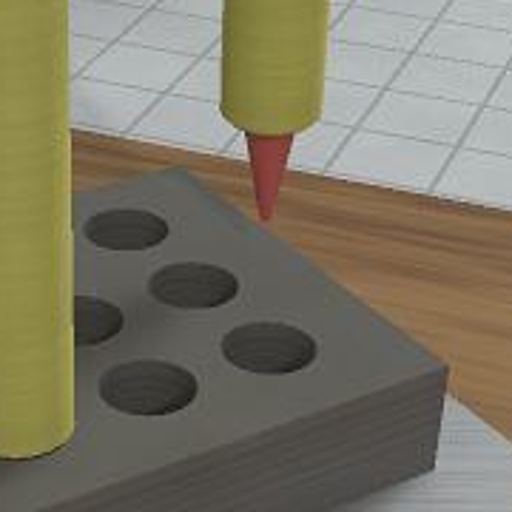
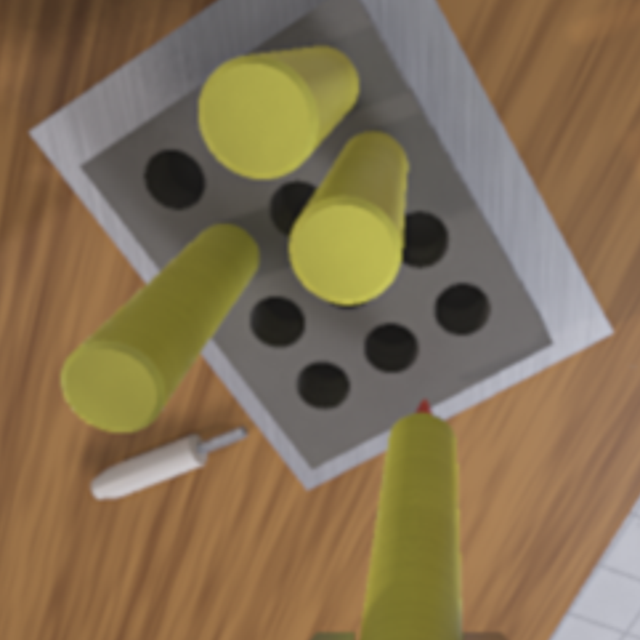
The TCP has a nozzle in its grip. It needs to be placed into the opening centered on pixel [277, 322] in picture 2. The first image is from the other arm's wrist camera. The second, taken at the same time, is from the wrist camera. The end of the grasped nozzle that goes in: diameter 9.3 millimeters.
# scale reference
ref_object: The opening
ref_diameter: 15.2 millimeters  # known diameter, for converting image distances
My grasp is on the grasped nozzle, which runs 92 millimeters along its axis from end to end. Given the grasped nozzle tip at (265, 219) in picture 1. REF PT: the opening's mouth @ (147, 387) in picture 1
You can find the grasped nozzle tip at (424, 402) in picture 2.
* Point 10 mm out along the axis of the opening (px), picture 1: (148, 331)
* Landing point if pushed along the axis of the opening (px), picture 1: (262, 258)
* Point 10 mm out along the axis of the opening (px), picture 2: (270, 337)
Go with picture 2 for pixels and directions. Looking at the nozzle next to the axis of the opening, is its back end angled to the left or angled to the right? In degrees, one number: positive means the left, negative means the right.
2
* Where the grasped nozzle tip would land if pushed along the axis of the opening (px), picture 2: (424, 388)
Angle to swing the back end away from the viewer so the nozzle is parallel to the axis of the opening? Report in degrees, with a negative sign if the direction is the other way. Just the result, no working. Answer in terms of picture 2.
0
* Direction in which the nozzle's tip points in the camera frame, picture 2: [0.04, -0.35, 0.94]
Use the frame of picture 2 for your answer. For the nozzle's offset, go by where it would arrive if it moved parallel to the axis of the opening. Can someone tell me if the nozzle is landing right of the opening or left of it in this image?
It's landing right of it.
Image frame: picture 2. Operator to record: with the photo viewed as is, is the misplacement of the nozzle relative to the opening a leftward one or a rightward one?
Rightward
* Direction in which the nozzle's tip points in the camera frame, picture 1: [0.01, 0.78, 0.62]
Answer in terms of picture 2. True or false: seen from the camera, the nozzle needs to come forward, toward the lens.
True
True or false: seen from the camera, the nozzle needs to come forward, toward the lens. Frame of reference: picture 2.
True
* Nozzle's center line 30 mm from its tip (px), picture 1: (274, 52)
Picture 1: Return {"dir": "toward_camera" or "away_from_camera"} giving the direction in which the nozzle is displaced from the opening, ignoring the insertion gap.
{"dir": "away_from_camera"}
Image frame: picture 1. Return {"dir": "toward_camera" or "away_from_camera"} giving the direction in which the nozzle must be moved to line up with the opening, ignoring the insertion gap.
{"dir": "toward_camera"}
